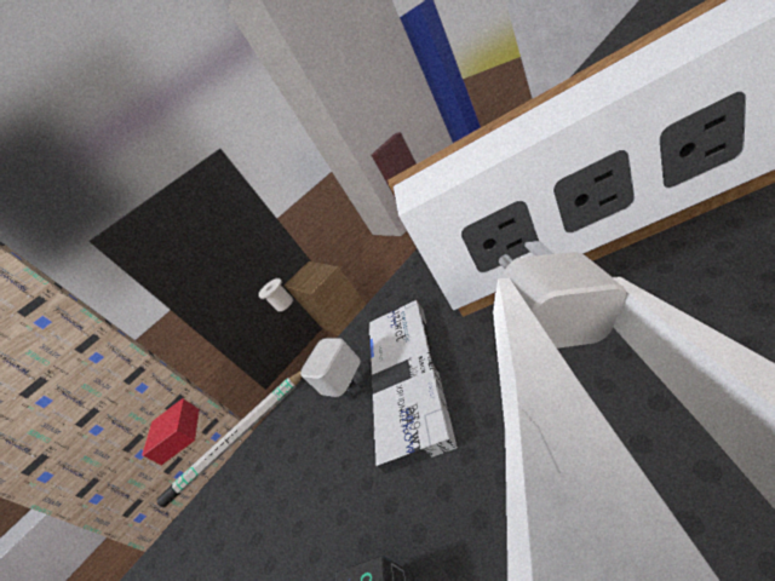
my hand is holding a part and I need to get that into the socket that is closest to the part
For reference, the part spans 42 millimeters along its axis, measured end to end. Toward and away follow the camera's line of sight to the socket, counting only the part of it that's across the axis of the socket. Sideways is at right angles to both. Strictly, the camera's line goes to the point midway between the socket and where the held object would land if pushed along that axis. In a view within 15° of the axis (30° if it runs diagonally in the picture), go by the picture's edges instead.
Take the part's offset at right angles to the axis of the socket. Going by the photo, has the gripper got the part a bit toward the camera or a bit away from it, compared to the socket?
A bit toward the camera, 7.5 mm.

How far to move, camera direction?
7.5 mm away from the camera.

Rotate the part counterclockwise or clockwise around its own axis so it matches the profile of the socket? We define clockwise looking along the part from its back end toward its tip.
counterclockwise

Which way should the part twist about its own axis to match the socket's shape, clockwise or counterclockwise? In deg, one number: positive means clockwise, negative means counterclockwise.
-28

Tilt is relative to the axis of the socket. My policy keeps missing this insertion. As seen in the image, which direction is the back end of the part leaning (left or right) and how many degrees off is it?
Right, 6 degrees

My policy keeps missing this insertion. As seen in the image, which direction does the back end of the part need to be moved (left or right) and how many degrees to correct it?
Left, 6 degrees
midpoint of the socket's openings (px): [500, 239]
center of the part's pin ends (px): [517, 257]
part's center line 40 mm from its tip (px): [572, 317]
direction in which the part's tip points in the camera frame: [-0.15, -0.56, 0.82]
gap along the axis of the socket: 29.8 mm
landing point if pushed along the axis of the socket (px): [496, 226]
